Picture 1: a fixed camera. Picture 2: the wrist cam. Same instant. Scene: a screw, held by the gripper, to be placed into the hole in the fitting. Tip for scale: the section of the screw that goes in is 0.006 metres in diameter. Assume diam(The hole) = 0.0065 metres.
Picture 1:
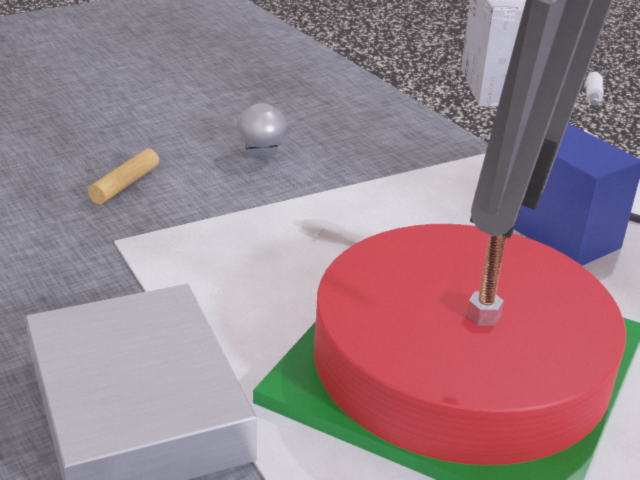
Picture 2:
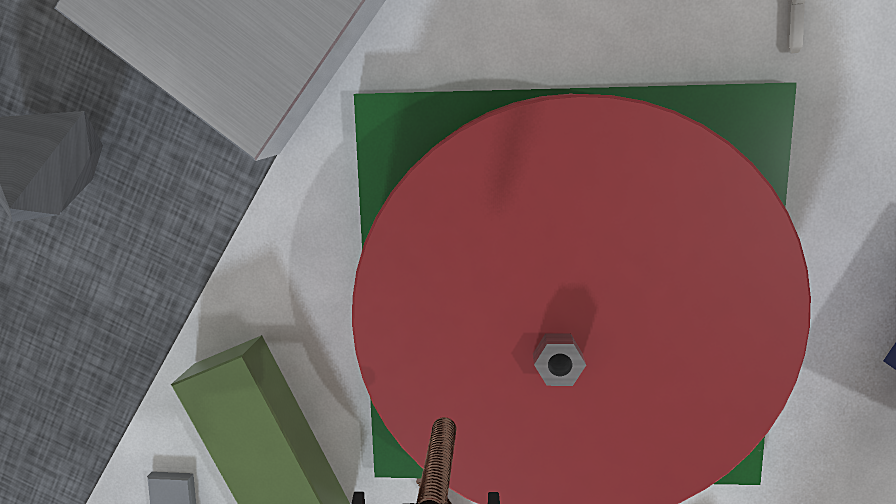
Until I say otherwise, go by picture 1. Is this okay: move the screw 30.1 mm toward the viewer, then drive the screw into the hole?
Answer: No. That move goes the wrong way. Move the screw 30.1 mm away from the viewer. Then slide it straight in.
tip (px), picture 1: (486, 299)
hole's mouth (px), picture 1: (486, 300)
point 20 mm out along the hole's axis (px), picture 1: (493, 258)
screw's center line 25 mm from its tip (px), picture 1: (496, 241)
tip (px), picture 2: (444, 427)
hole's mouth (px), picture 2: (560, 364)
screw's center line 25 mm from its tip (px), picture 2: (434, 485)
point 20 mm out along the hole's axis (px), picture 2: (567, 397)
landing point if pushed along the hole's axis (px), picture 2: (450, 389)
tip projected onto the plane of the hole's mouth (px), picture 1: (478, 347)

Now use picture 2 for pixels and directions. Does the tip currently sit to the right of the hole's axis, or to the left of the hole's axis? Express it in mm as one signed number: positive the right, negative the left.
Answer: -29.3

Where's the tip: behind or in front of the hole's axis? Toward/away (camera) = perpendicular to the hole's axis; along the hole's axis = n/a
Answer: behind
